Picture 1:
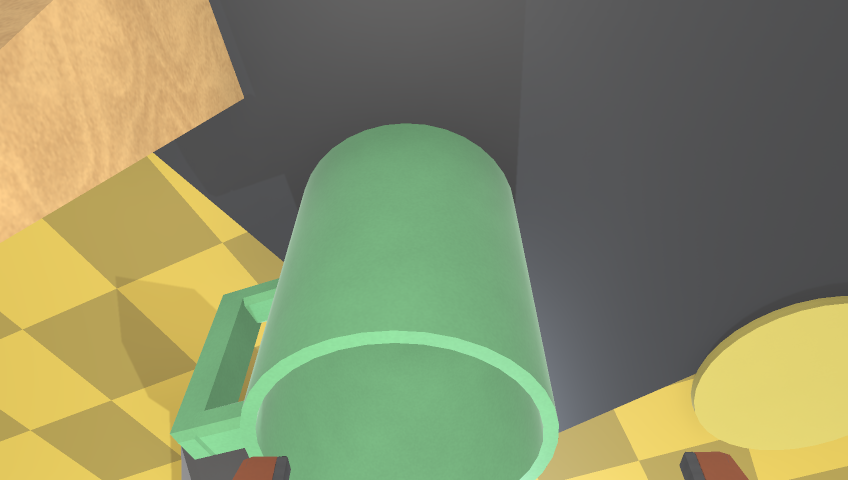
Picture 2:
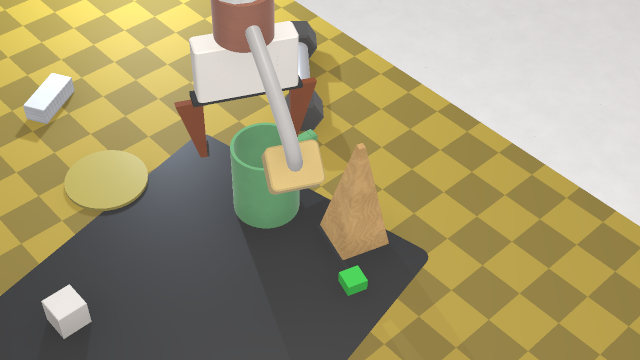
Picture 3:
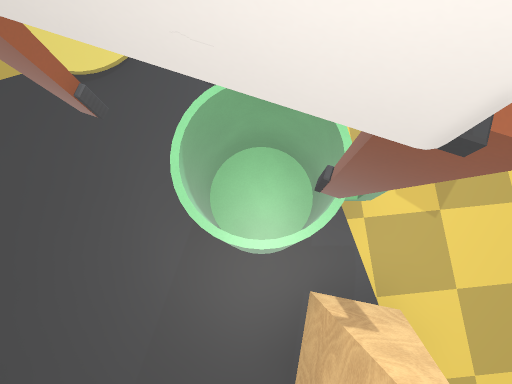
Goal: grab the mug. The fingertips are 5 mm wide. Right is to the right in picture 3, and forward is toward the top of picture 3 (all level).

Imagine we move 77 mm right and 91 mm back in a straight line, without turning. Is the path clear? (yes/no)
yes
